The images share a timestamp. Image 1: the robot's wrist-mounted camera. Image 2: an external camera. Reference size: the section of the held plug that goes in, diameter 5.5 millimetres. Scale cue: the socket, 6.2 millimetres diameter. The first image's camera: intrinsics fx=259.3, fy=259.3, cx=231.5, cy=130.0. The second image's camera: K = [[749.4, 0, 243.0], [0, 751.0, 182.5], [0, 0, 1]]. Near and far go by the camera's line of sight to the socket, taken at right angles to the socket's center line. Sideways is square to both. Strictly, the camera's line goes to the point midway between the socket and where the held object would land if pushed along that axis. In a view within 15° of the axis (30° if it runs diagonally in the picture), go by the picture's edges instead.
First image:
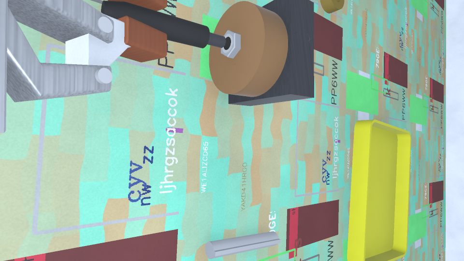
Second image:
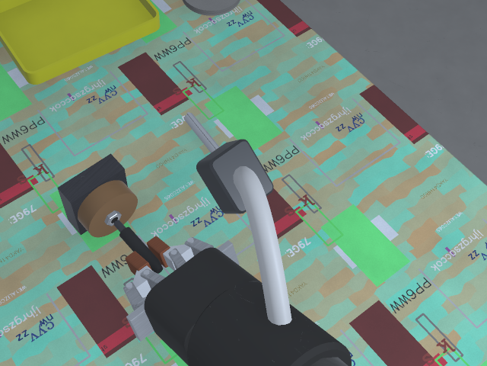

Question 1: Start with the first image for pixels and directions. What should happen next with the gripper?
It's lined up and straight, so push it straight in.
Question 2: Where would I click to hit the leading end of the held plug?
[223, 42]
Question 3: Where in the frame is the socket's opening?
[227, 43]
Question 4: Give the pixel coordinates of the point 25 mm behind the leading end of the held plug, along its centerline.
[175, 29]
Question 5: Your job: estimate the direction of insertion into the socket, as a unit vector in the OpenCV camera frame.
[0.79, 0.02, 0.61]
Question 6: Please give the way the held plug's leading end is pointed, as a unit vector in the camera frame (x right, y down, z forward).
[0.79, 0.01, 0.61]
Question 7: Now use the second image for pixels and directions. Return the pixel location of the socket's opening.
[114, 220]
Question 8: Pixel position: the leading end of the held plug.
[116, 222]
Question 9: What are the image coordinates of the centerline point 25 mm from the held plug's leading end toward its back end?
[136, 244]
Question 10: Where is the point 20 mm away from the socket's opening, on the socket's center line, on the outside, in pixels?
[130, 238]
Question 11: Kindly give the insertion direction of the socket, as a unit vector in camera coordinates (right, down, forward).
[-0.65, -0.65, 0.39]
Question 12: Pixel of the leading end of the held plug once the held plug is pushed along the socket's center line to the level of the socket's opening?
[114, 220]
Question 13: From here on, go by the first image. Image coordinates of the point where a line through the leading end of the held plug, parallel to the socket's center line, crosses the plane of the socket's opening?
[226, 43]
